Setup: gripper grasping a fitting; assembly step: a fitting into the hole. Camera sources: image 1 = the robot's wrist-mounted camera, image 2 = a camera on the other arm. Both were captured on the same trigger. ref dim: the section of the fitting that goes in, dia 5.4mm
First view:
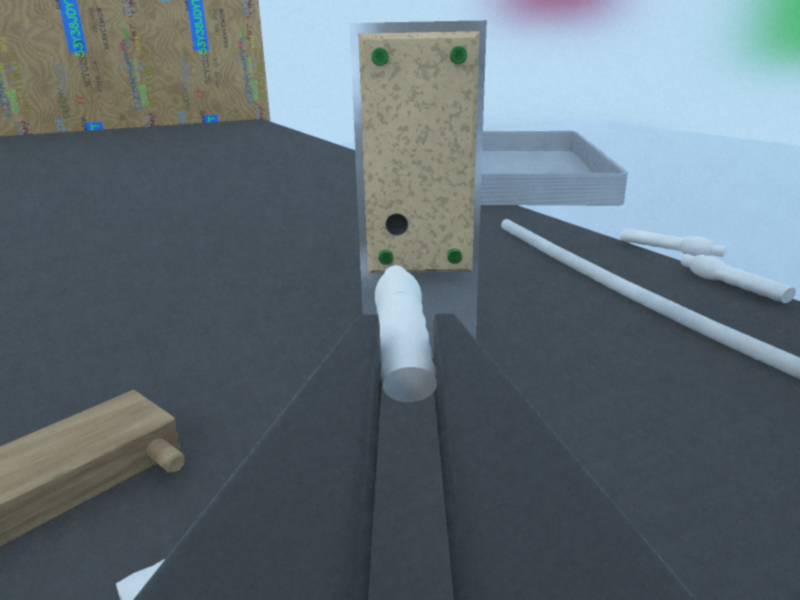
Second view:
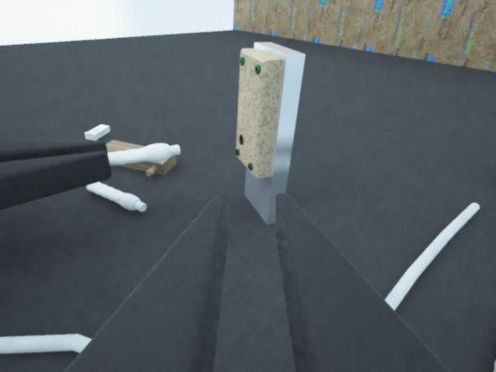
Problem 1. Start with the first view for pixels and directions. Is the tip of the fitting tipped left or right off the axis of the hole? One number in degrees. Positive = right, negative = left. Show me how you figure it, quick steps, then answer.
Tip at (395, 276)
30 mm back along its center line: (403, 334)
If it were straight, that would be at (393, 334)
The difference has a component of 9.5 px right
At about 5.53 px/mm, that's 9.5 / 5.53 = 1.7 mm
Its tail end leans asin(1.7 / 30) = 3° that way, so its tip points left
Answer: -3

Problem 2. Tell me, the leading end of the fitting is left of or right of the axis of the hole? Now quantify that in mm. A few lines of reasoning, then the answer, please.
Tip at (395, 276), hole at (396, 224)
Gap along the axis ≈ 37.9 mm
Pushed straight in, it lands at (396, 229)
Its miss has a component of 0.3 px right
Scale that way ≈ 3.5 px/mm
Offset = 0.3 / 3.5 = 0.1 mm
Answer: 0.1 mm right

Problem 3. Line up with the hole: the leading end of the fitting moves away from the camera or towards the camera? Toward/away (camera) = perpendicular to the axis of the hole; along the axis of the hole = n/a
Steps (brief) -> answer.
The first view: tip at (395, 276), hole at (396, 224)
The second view: tip at (178, 149), hole at (241, 139)
Let g be the gap along the axis, d the offset away from the first view's camera, and s the offset to the right in the first view
s ≈ 0.1 mm
In the first view it looks 11.7 mm out along the axis: 0.27 g + 0.96 d = 11.7
In the second view it looks 35.4 mm out along the axis: 0.93 g + 0.18 d - 0.33 s = 35.4
Solving: g = 37.8 mm, d = 1.6 mm
Answer: Towards
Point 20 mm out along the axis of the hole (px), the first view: (396, 246)
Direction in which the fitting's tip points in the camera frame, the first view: [-0.05, -0.39, 0.92]
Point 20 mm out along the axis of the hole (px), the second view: (209, 143)
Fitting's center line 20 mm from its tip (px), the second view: (142, 154)
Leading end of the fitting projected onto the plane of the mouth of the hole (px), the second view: (241, 142)
